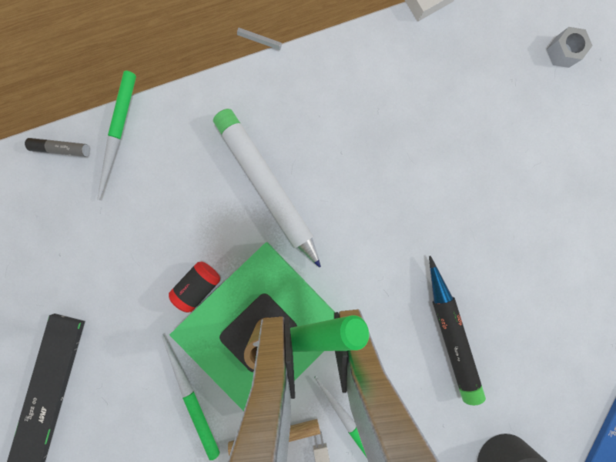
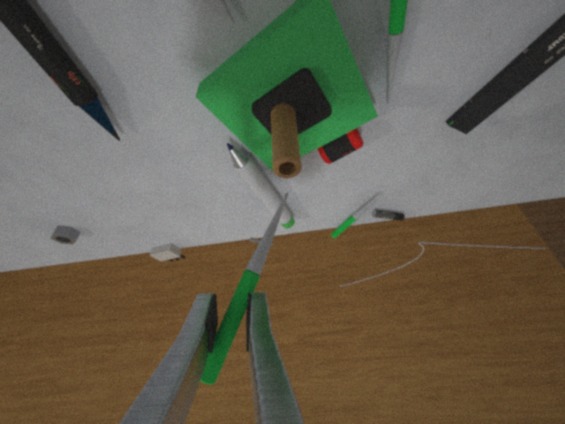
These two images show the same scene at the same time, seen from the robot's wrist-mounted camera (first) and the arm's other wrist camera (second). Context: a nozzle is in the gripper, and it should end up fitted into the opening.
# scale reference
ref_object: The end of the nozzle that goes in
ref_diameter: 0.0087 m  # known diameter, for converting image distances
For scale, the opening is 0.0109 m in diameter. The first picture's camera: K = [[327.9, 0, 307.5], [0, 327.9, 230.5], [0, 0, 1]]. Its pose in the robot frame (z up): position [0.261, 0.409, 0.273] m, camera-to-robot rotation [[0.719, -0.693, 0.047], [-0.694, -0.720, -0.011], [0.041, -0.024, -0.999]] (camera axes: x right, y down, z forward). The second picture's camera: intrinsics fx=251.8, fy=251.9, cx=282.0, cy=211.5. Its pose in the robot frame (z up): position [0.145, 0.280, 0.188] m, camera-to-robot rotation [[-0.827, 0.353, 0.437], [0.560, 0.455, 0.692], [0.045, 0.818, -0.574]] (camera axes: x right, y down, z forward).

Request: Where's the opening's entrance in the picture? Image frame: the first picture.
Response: x=259, y=355
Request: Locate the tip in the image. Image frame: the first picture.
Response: x=254, y=344
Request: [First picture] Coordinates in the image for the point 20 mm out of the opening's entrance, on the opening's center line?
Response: x=255, y=368
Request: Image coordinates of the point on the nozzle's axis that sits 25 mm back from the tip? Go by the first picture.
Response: x=268, y=342
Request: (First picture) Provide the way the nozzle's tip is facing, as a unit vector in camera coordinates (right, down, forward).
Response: [-0.40, 0.33, 0.85]
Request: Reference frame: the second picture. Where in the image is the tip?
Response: x=287, y=192
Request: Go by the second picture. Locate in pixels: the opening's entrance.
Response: x=287, y=168
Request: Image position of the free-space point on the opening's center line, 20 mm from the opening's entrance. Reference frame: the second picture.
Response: x=289, y=194
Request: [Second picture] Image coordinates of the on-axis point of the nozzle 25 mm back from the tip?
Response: x=271, y=229
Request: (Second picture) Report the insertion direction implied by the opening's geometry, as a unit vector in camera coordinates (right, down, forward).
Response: [-0.05, -0.82, 0.57]
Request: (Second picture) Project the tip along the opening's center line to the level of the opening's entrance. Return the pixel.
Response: x=286, y=179
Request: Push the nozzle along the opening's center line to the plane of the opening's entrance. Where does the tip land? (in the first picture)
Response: x=256, y=338
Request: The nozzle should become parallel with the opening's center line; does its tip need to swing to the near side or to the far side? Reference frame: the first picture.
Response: near side
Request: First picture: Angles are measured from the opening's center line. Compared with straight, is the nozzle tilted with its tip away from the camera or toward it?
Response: It's tilted with its tip away from the camera.
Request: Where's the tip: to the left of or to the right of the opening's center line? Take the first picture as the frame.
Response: left
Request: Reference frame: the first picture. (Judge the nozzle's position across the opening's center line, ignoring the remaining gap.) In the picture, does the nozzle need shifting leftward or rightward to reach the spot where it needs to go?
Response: It needs shifting rightward.
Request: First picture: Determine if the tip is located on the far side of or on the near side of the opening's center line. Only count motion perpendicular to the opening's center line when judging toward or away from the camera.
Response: near side
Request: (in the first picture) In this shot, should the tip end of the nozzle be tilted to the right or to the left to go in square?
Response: It should be tilted to the right.
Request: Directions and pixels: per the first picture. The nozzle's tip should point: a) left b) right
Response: b
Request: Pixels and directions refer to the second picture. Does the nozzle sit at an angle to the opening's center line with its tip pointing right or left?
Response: right
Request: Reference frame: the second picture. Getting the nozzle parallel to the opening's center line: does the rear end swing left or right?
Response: right
